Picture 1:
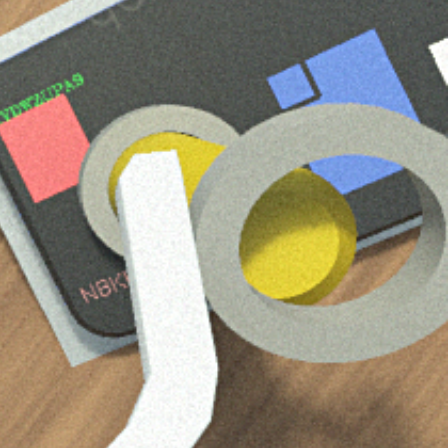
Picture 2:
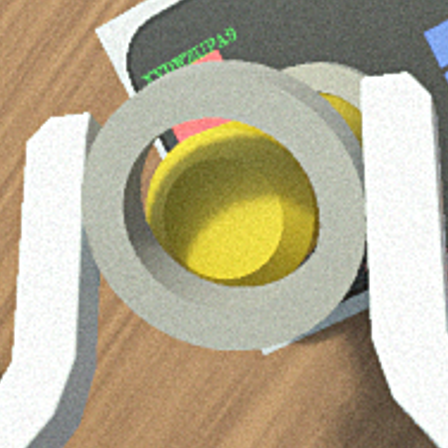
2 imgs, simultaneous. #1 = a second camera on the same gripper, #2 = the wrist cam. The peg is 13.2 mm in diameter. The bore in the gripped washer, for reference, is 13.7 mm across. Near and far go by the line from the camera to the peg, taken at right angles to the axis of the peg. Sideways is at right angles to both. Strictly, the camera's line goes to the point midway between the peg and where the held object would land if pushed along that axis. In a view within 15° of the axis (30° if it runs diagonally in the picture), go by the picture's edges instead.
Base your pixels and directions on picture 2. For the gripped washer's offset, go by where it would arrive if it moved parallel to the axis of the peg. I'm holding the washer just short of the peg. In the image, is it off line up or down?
up
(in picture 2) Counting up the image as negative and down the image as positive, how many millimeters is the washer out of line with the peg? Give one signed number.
-2.3 mm
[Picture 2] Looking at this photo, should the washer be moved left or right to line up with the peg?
It should be moved left.
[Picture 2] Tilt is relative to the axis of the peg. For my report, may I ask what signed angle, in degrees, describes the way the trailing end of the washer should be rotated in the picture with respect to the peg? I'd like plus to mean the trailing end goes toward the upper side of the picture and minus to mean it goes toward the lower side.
+10°
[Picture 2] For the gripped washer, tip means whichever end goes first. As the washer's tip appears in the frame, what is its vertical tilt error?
Tip tilted up
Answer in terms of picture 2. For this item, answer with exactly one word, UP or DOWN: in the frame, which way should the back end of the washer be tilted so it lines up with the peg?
UP
